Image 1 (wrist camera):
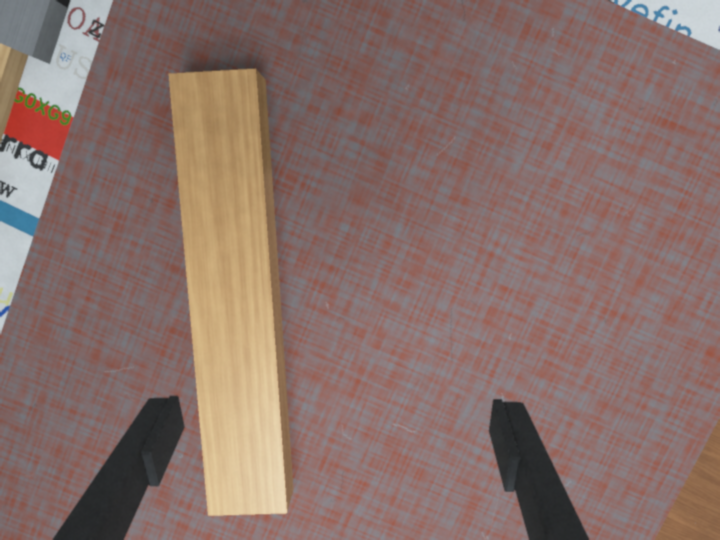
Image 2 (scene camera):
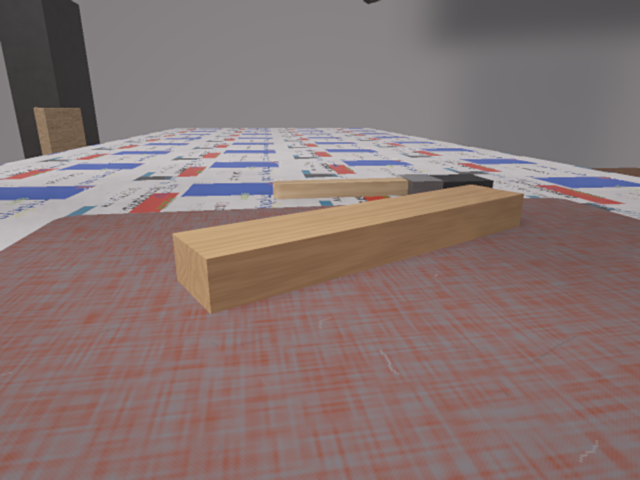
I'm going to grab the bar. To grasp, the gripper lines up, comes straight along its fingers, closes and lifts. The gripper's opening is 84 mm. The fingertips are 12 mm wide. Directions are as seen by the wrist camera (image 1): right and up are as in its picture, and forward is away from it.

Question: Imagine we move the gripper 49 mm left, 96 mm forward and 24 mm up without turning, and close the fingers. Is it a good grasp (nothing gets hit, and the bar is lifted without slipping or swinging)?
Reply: Yes.

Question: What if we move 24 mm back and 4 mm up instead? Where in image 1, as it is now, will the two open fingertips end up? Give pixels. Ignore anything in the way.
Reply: (147, 420) and (516, 424)

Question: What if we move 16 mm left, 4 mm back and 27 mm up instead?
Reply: (117, 315) and (434, 317)

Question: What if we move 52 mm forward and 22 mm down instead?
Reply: (228, 433) and (455, 436)

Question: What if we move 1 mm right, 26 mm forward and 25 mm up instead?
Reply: (210, 311) and (472, 313)
